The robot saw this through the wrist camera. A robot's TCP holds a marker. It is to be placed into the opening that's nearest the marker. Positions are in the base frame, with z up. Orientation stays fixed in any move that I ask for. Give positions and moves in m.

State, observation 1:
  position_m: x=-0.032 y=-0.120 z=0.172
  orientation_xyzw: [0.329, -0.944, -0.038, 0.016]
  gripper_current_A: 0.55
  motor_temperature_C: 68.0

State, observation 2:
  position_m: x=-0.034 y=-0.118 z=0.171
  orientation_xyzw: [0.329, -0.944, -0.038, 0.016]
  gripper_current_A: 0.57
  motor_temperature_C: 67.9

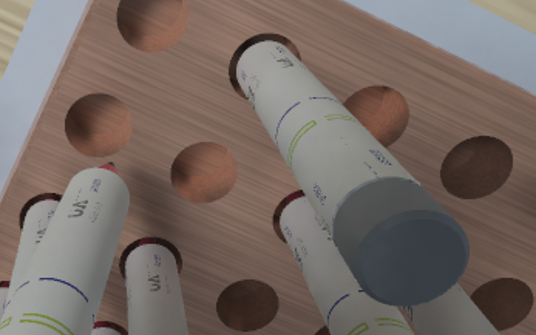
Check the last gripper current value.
0.57 A
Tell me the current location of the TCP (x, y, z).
x=-0.034 y=-0.118 z=0.171
